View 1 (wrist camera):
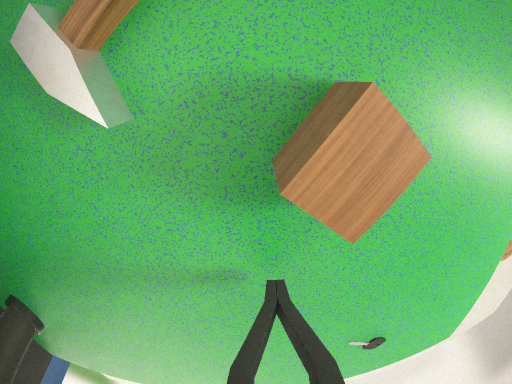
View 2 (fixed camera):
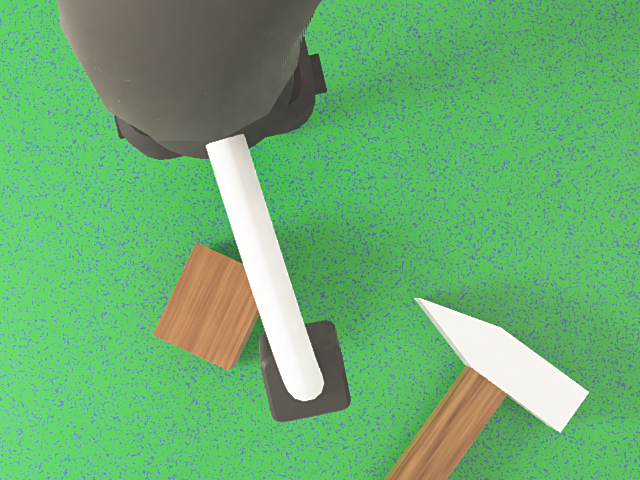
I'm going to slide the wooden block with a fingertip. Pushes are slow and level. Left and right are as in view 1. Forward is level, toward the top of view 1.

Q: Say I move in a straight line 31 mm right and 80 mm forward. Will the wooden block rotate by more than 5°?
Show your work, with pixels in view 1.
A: The push goes from [275, 287] to [349, 163].
In view 1, it goes mostly up.
The center of mass is at [347, 157]. Projected to the push's height, it's at [342, 153].
The push's line passes right of the center of mass.
Pushing up, right of the center of mass, turns it counterclockwise.
Answer: Yes

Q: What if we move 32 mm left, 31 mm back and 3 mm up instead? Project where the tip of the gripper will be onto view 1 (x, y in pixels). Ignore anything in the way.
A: [227, 317]
